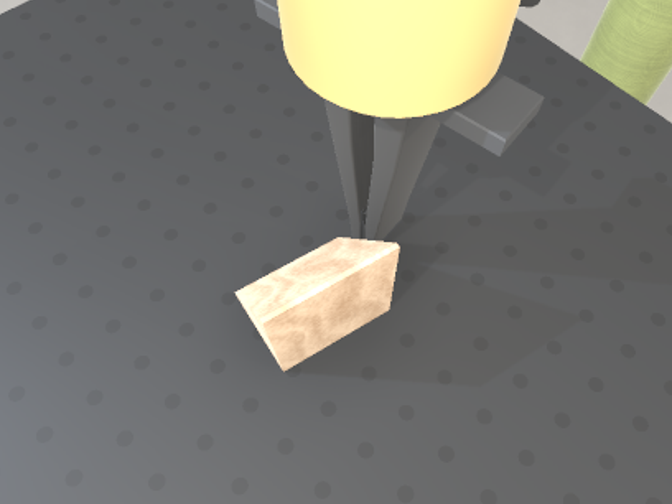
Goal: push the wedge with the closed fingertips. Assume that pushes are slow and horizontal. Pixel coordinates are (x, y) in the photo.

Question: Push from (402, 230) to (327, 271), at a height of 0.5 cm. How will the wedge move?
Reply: It slides, and turns counterclockwise by about 25° (seen from above).
